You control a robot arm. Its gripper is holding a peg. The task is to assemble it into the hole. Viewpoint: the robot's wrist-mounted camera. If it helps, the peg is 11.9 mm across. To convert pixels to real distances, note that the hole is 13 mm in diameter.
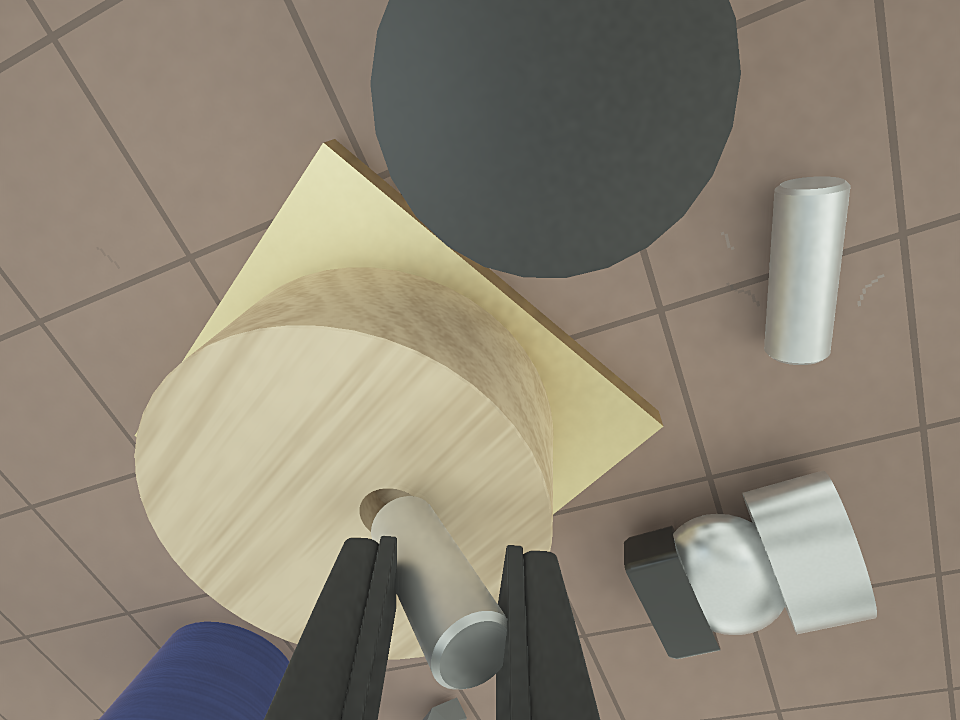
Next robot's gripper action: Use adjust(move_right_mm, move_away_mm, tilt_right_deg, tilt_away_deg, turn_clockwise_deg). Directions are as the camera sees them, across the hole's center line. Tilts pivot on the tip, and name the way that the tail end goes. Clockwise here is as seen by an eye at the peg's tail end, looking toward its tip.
adjust(-2.0, 1.6, -25, 21, 0)

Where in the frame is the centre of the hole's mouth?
(393, 515)

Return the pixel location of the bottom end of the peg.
(402, 523)

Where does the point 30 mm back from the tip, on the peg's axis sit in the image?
(464, 634)

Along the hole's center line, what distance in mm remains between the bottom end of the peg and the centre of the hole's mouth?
2.8 mm

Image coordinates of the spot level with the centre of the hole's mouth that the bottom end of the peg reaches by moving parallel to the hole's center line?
(405, 513)
